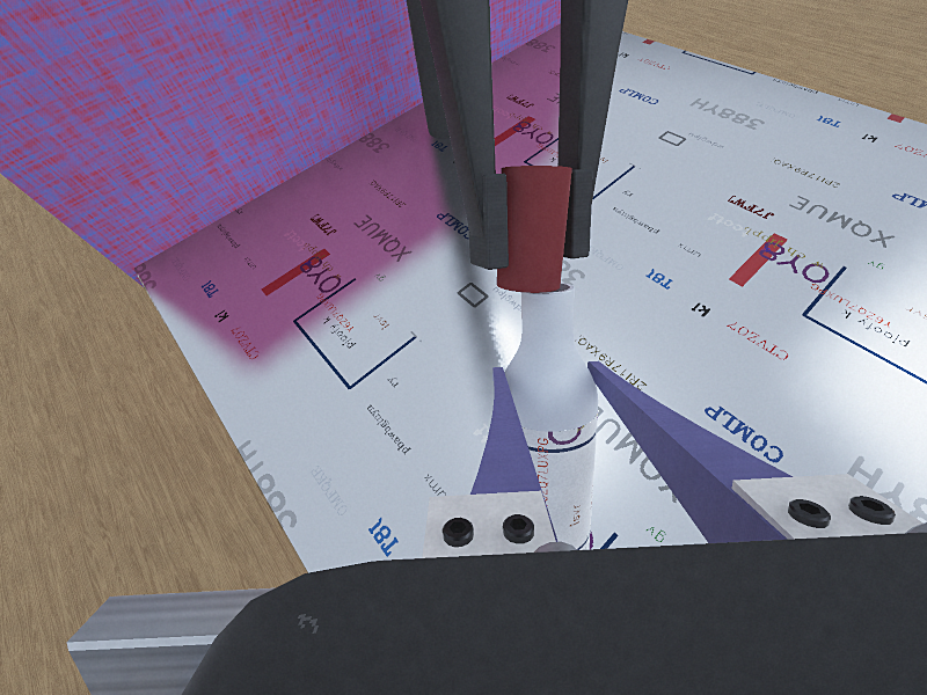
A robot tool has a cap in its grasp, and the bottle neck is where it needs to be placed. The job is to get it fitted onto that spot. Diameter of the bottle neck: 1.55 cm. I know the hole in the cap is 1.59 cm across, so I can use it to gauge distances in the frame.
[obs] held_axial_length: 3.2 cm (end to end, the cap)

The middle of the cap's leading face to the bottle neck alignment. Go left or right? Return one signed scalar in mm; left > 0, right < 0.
-5.8
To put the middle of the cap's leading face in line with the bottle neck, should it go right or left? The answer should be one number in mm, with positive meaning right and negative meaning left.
5.8
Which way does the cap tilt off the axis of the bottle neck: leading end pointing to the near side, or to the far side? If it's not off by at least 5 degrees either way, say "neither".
neither
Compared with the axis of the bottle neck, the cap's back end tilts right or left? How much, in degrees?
Right, 4 degrees
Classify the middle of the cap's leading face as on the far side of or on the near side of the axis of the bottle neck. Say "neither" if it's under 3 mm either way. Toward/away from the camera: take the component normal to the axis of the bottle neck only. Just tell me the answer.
neither
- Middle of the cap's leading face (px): (527, 286)
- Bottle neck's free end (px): (547, 287)
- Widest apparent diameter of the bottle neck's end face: 53 px
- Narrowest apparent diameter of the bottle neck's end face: 12 px
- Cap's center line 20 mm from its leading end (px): (532, 214)
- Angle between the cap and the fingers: 5 degrees
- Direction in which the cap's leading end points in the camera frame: [-0.01, 0.94, 0.35]
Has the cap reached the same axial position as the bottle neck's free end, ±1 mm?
Yes
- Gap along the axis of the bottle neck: 0.9 mm
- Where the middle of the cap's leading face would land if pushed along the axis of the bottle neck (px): (527, 289)
